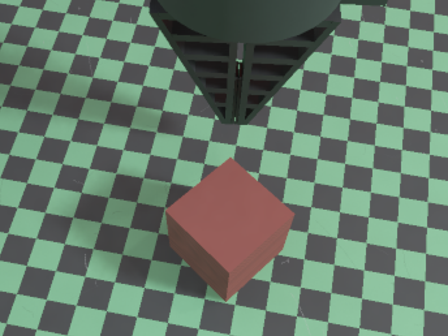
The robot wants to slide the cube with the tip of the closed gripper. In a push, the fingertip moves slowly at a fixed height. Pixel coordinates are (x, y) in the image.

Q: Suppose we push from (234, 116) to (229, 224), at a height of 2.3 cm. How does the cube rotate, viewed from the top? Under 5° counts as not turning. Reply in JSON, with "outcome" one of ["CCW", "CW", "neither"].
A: {"outcome": "neither"}
